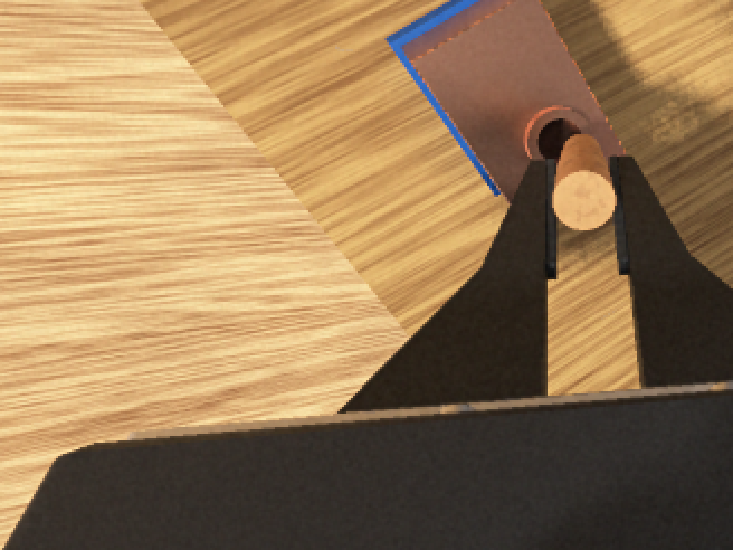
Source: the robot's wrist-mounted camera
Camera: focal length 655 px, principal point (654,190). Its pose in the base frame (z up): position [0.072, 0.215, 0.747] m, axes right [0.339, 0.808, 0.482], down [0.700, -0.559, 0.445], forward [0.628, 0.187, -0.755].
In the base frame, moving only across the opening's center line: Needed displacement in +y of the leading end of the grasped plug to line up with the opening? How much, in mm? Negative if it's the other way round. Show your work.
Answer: Move right ≈ -2.4 mm, along [0.46, 0.88, 0.10]
Move down in the image ≈ -0.4 mm, along [0.86, -0.47, 0.19]
y: -2.4 × 0.88 + -0.4 × -0.47 = -1.9 mm
So: -1.9
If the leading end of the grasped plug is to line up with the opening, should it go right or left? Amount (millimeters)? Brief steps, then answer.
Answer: Tip at (581,151), opening at (560,141)
Gap along the axis ≈ 10.4 mm
Pushed straight in, it lands at (569,142)
Its miss has a component of 9.1 px right
Scale that way ≈ 3.85 px/mm
Offset = 9.1 / 3.85 = 2.4 mm
So: Left, 2.4 mm
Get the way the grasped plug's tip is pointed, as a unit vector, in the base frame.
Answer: [0.32, 0.26, -0.91]
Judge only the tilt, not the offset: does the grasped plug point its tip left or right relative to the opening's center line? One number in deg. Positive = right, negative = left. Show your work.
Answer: Tip at (581,151)
30 mm back along its center line: (583,193)
If it were straight, that would be at (626,186)
The difference has a component of 41.1 px left
At about 4.8 px/mm, that's 41.1 / 4.8 = 8.6 mm
Its tail end leans asin(8.6 / 30) = 17° that way, so its tip points right
So: 17
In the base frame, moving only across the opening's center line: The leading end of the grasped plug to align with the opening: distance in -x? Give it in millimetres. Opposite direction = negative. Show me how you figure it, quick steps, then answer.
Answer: Move right ≈ -2.4 mm, along [0.46, 0.88, 0.10]
Move down in the image ≈ -0.4 mm, along [0.86, -0.47, 0.19]
x: -2.4 × 0.46 + -0.4 × 0.86 = -1.4 mm
So: 1.4
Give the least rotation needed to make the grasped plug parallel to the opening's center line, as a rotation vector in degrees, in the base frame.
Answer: [-15, 7, -3]
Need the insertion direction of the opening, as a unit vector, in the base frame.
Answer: [0.22, 0.00, -0.98]
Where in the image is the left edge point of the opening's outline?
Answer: (537,143)
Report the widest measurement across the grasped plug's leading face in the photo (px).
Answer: 38 px
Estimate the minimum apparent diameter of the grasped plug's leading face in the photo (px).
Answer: 36 px
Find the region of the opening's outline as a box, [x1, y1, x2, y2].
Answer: [537, 118, 582, 163]
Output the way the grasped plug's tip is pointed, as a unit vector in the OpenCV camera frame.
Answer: [-0.12, -0.33, 0.94]
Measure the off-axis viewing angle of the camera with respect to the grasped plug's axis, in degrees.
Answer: 16°
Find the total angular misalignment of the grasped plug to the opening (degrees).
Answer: 17°
